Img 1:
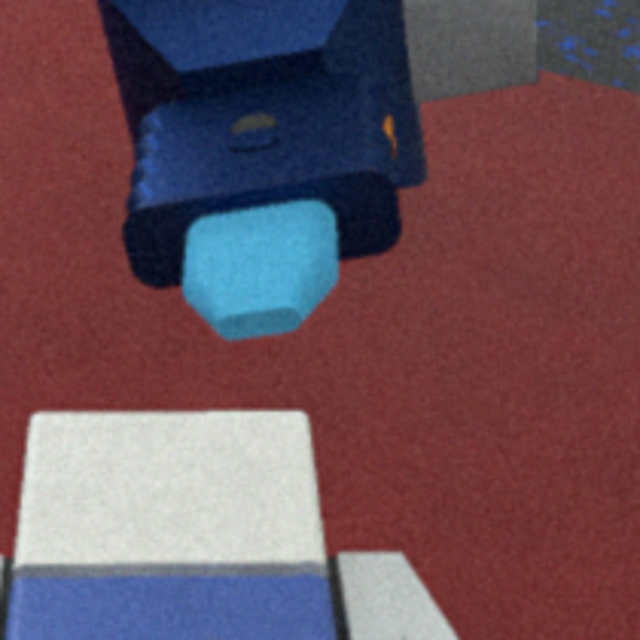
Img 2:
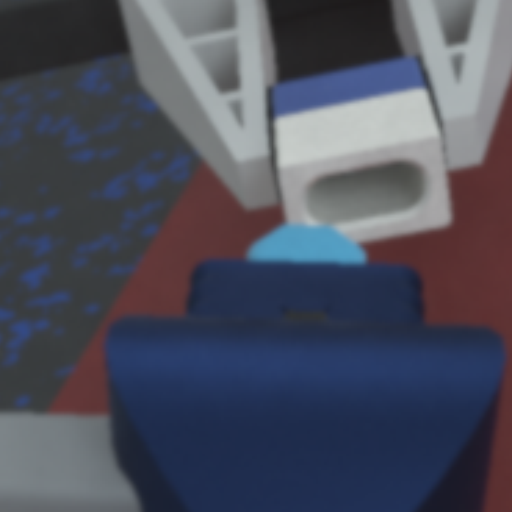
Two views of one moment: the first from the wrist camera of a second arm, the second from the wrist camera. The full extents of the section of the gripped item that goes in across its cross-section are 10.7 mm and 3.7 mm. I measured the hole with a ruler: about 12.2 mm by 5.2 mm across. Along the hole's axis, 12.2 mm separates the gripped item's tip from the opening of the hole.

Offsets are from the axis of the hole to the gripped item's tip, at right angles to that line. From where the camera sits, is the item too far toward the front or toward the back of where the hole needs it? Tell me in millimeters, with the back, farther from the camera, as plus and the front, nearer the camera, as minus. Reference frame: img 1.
-3 mm
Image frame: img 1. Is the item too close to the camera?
Yes.
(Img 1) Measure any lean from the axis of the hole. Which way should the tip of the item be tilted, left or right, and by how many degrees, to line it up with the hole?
Right, 3 degrees
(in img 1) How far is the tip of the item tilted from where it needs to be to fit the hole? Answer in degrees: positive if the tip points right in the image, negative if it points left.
-3°
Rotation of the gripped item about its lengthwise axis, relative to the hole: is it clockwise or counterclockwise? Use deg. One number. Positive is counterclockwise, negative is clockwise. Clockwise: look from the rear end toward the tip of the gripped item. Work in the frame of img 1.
-12
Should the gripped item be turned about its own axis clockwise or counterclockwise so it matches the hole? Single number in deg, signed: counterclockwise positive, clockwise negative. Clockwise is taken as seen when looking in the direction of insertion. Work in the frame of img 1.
12
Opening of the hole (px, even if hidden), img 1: (169, 475)
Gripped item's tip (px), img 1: (259, 323)
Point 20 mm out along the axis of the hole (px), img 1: (168, 298)
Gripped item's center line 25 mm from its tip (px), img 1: (262, 149)
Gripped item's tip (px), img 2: (307, 234)
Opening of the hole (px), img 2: (365, 196)
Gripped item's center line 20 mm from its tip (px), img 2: (304, 345)
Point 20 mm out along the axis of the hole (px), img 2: (382, 290)
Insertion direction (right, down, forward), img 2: [-0.01, -0.64, 0.77]
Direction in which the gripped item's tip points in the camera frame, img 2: [0.04, -0.65, 0.76]
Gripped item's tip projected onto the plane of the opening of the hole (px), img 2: (302, 180)
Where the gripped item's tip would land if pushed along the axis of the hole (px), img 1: (269, 436)
